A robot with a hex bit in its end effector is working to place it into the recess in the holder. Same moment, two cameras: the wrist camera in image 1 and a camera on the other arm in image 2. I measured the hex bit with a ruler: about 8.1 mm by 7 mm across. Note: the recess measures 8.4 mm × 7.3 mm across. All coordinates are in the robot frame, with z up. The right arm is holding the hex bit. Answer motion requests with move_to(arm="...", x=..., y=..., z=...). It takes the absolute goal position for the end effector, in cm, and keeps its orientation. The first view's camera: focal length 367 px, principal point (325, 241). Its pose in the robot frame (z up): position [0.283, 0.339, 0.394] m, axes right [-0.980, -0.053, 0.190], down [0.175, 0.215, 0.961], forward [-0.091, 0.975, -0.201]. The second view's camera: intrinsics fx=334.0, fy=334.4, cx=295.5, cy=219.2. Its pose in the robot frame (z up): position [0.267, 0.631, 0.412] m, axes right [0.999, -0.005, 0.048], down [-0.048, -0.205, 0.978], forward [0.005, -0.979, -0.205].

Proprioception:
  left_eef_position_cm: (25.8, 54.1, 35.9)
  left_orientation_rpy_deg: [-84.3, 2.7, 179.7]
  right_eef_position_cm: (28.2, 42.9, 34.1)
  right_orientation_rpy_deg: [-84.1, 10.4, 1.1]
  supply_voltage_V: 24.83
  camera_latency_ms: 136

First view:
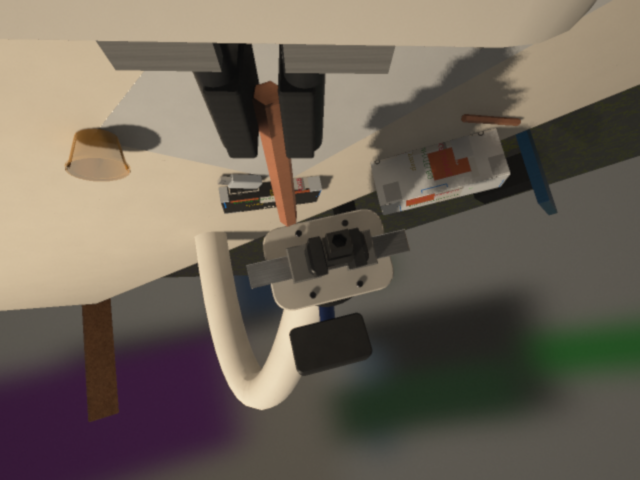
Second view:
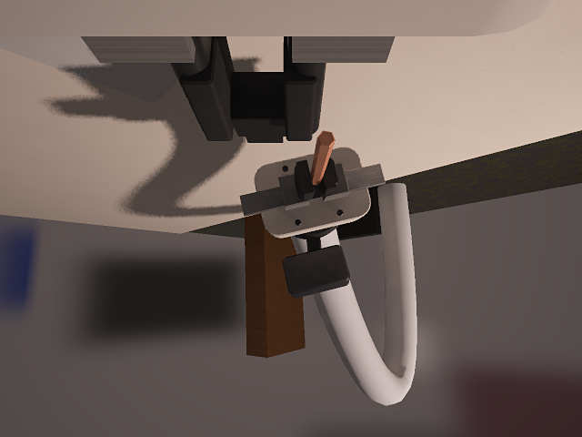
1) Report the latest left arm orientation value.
[-84.3, 2.7, 179.7]
